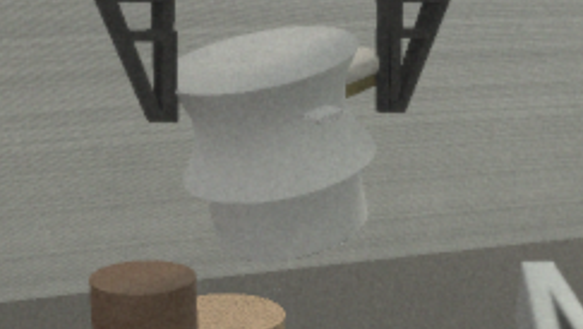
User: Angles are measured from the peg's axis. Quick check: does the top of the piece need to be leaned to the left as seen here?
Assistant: No.
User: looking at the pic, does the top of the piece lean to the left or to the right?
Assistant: left
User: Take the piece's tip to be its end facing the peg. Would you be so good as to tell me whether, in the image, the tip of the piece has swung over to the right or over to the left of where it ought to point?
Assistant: It has swung 11° over to the right.
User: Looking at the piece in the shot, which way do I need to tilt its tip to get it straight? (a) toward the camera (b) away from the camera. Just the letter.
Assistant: a
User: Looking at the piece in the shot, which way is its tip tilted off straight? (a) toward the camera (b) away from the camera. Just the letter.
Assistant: b
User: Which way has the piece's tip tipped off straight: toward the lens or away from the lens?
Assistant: Away from the lens, by 8°.
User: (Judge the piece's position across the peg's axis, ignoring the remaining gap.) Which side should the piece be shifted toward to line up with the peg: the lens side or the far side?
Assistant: the lens side
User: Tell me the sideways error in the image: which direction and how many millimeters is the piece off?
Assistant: Right, 30.3 mm
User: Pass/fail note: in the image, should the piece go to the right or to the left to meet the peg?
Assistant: To the left
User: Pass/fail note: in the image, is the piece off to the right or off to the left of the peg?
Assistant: Off to the right
